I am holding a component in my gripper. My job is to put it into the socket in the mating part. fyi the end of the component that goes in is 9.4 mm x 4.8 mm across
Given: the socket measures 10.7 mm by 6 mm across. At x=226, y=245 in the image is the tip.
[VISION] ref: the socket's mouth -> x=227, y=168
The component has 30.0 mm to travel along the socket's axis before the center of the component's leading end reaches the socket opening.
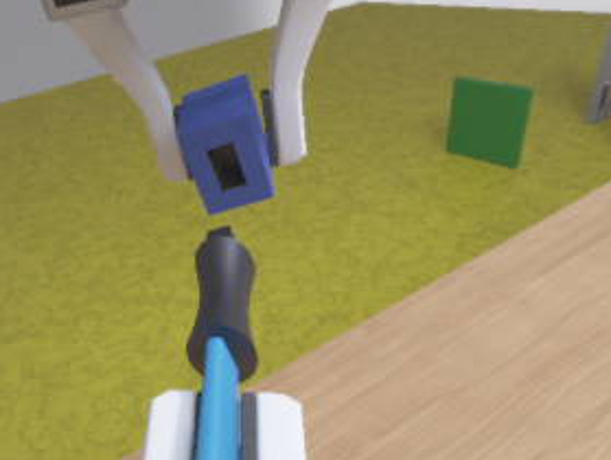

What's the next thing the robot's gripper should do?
It's lined up and straight, so push it straight in.
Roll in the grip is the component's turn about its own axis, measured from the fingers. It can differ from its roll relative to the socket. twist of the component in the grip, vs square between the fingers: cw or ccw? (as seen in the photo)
ccw
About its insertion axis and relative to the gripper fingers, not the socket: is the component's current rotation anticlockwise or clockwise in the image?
anticlockwise
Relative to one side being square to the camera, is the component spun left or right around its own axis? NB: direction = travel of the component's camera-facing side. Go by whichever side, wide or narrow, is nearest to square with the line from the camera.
left
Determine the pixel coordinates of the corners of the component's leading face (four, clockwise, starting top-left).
x=207, y=230, x=229, y=224, x=243, y=260, x=222, y=265
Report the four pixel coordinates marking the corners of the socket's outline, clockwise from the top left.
x=207, y=151, x=231, y=143, x=245, y=184, x=222, y=191
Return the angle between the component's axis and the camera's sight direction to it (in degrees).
36°
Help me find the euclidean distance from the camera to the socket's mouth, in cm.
14.0 cm
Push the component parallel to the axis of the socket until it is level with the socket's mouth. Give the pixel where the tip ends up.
x=227, y=169
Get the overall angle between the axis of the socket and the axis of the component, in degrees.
1°
